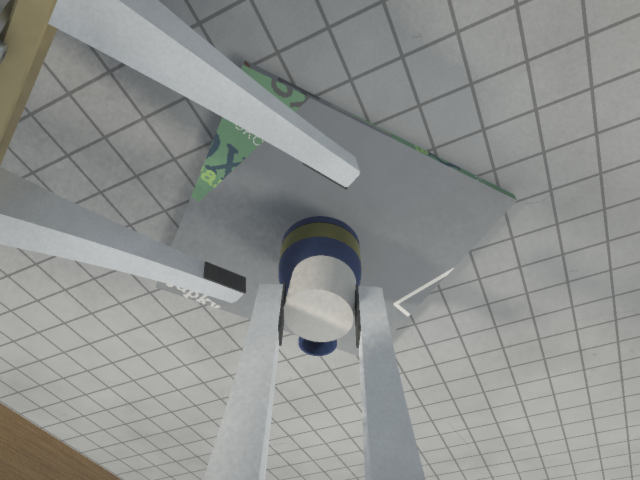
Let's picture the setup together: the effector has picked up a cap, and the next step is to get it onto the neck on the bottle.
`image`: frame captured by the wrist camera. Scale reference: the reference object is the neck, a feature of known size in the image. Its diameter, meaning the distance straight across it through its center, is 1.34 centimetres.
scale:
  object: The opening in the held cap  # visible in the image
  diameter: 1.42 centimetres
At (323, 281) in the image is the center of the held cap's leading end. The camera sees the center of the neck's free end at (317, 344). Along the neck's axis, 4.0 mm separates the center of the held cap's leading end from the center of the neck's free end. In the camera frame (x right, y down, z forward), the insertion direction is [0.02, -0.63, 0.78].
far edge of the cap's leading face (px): (322, 305)
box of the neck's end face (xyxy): [298, 332, 336, 356]
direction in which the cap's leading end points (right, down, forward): [0.11, -0.55, 0.83]
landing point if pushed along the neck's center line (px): (324, 271)
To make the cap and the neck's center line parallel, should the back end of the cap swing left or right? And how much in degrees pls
right, 5.1°
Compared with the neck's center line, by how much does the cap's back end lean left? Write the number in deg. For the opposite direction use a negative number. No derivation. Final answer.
5.1
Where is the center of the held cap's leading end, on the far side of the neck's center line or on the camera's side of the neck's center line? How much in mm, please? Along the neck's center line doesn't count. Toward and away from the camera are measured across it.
camera's side, 34.2 mm
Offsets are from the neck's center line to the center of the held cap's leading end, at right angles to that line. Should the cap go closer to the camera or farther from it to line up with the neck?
Farther
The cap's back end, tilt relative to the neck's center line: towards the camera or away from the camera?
towards
